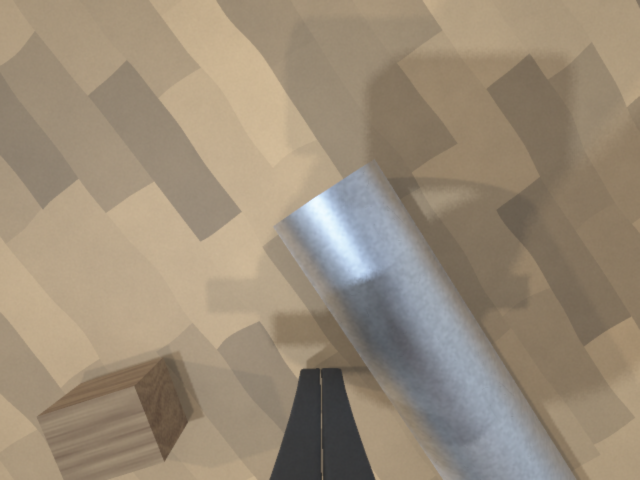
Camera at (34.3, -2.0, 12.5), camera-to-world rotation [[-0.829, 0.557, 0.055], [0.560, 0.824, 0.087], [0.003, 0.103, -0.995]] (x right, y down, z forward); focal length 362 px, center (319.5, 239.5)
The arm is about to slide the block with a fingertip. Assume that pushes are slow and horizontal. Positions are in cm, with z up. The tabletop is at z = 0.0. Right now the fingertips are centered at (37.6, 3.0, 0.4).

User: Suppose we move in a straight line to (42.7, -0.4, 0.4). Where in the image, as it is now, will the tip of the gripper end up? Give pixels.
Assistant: (144, 376)

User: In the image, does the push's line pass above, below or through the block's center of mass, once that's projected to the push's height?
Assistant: Above it

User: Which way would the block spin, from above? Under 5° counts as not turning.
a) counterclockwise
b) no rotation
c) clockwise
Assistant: a

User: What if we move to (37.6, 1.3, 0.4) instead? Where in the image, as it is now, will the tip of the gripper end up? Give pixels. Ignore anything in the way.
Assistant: (292, 334)

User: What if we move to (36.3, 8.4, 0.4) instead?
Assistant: (434, 472)

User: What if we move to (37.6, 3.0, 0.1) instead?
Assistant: (320, 369)

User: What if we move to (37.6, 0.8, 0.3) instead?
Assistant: (284, 321)
